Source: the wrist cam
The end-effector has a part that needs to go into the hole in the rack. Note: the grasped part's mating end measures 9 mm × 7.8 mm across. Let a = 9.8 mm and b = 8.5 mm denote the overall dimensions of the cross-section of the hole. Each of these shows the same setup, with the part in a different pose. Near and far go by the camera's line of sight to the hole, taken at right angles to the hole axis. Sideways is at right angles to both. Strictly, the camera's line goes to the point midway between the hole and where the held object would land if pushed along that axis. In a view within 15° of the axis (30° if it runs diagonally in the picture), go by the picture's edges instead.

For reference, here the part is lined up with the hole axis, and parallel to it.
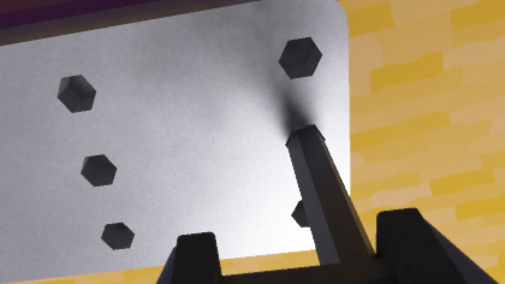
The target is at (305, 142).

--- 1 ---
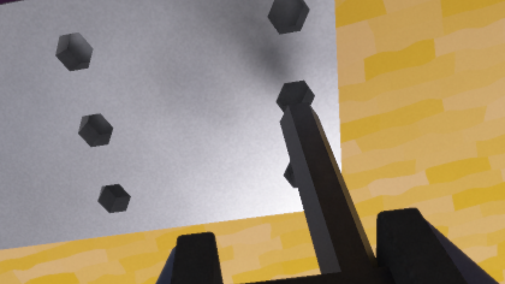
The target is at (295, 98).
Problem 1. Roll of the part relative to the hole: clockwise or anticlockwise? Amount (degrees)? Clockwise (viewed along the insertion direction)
0.7° clockwise
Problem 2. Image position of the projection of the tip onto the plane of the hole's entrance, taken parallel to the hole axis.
(293, 106)
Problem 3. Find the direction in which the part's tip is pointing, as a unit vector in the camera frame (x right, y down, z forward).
[0.00, -0.64, 0.77]
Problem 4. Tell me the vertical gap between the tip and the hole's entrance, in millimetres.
9.9

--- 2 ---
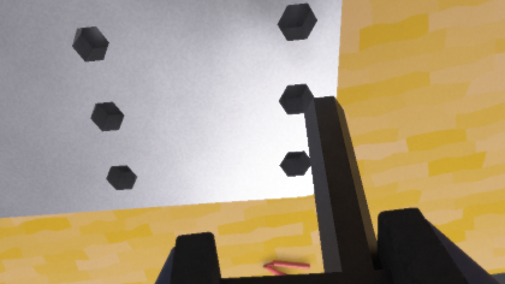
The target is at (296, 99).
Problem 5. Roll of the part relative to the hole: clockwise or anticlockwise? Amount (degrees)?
3.4° anticlockwise
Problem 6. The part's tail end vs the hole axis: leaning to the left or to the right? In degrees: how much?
4.7° left
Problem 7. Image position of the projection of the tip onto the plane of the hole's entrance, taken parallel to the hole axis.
(311, 79)
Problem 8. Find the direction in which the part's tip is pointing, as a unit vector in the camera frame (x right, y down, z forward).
[0.10, -0.66, 0.74]
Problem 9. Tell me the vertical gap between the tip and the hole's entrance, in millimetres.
19.5

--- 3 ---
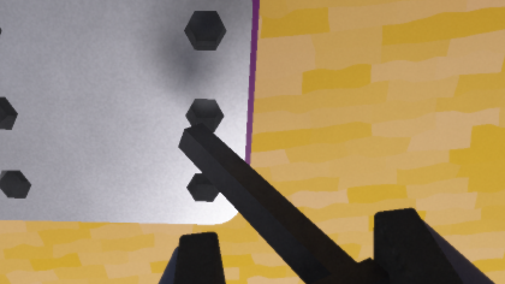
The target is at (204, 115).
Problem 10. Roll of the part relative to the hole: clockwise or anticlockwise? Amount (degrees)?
9.4° anticlockwise
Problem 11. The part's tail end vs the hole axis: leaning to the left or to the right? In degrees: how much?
26.9° right
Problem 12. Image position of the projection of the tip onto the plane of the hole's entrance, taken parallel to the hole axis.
(196, 123)
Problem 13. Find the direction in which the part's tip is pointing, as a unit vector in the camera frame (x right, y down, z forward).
[-0.40, -0.54, 0.74]
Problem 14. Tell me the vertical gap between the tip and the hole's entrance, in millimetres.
11.0

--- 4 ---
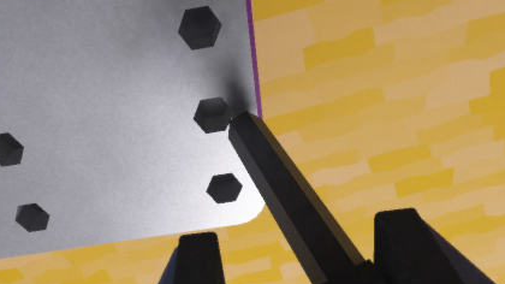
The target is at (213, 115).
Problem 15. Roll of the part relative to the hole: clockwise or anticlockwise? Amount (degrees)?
18.9° anticlockwise
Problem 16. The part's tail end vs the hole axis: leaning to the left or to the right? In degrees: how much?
10.6° right
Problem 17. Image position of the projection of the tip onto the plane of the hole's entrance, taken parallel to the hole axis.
(242, 122)
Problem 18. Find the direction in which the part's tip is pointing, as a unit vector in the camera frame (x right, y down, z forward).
[-0.21, -0.60, 0.77]
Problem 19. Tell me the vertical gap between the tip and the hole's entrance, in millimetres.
3.1

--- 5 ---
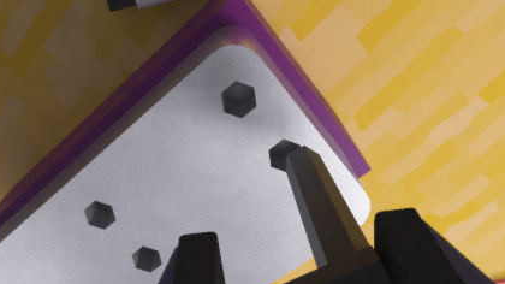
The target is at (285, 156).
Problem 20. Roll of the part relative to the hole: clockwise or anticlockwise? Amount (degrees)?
11.4° clockwise
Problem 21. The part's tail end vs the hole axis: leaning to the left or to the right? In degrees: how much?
1.3° right
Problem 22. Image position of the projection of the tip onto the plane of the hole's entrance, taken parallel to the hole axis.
(296, 146)
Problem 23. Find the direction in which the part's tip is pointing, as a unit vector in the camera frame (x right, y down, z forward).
[0.06, -0.44, 0.90]
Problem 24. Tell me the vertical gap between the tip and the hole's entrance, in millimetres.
11.2
